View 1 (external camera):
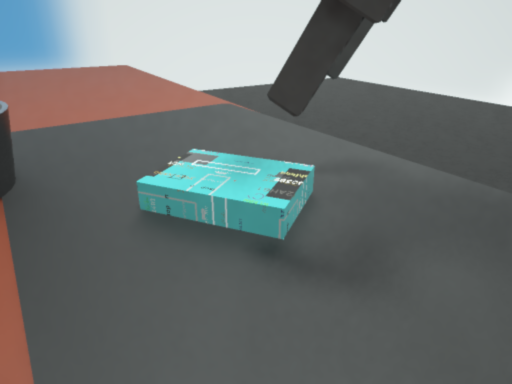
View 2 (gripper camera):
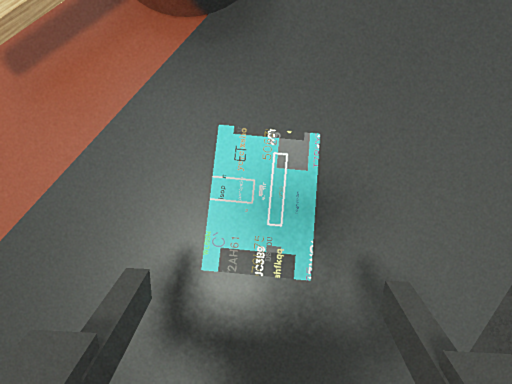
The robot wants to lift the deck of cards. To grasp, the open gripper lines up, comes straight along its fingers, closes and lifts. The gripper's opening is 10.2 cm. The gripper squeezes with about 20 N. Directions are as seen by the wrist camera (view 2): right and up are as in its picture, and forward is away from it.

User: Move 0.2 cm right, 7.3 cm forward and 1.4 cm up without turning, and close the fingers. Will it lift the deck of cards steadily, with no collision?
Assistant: Yes.
